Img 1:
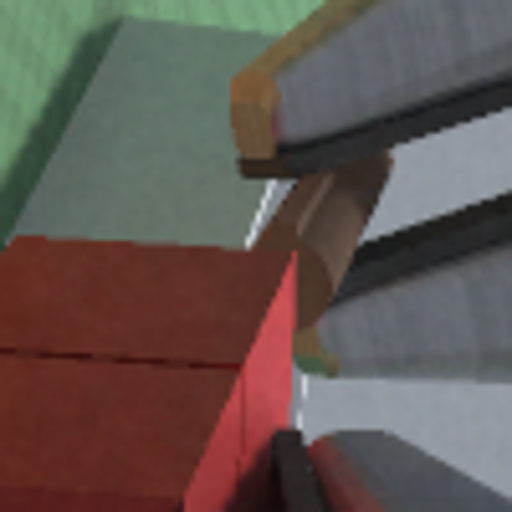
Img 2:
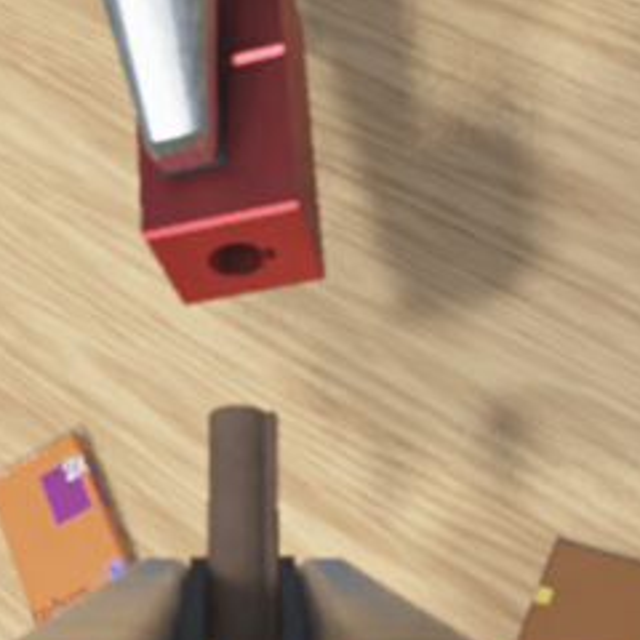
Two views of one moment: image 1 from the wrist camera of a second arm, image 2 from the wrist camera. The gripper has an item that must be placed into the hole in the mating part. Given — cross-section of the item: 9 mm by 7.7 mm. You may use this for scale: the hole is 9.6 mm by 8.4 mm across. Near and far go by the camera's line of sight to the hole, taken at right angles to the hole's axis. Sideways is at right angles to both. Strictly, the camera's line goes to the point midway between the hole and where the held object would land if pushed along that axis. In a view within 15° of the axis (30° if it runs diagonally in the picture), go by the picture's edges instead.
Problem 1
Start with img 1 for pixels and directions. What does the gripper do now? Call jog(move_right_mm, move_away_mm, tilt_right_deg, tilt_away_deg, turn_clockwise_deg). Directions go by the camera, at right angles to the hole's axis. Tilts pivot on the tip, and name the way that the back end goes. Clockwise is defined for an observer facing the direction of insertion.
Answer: jog(-5.1, 2.3, -2, -3, -2)
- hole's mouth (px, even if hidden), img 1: (153, 392)
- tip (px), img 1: (283, 286)
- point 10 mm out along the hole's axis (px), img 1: (177, 347)
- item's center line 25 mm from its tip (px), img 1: (320, 221)
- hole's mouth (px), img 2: (236, 259)
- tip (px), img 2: (237, 417)
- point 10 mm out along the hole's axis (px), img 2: (241, 323)
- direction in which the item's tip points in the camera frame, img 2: [0.00, -0.96, 0.29]
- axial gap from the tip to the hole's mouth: 26.8 mm
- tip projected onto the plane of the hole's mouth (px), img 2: (226, 237)
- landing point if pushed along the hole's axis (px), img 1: (233, 397)

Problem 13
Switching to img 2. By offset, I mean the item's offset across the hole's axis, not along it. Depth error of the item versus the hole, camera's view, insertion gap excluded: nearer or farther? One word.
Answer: nearer

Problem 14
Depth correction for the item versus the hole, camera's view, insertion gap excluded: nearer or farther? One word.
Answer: farther
